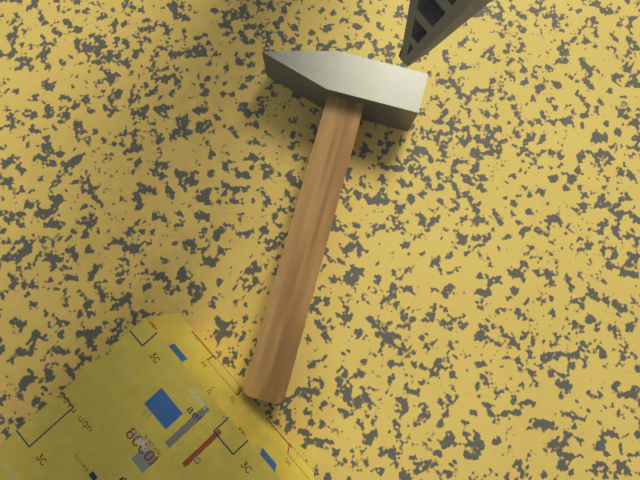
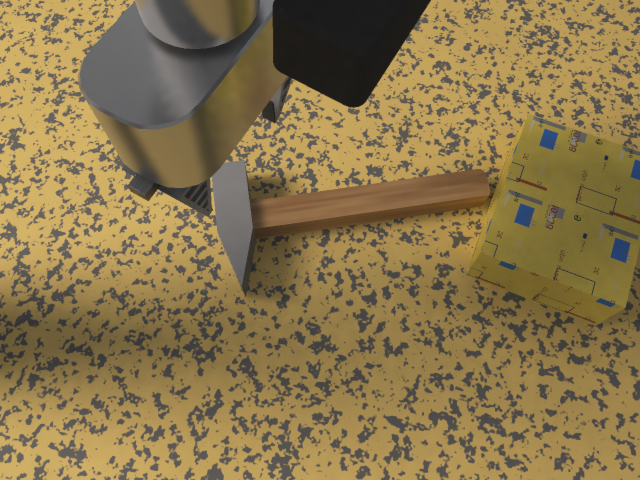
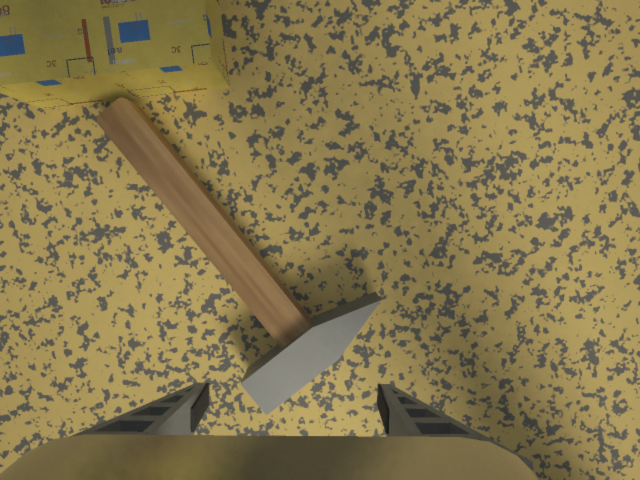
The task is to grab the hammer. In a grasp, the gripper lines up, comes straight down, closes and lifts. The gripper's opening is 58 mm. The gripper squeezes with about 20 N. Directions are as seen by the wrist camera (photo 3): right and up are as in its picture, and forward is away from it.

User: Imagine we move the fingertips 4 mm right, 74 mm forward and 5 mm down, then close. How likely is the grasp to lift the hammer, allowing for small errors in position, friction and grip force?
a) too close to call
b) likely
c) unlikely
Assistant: a

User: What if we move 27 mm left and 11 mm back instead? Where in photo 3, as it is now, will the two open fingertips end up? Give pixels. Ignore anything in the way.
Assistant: (115, 407) and (298, 408)

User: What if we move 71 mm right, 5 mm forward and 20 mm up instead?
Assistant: (411, 332) and (572, 334)
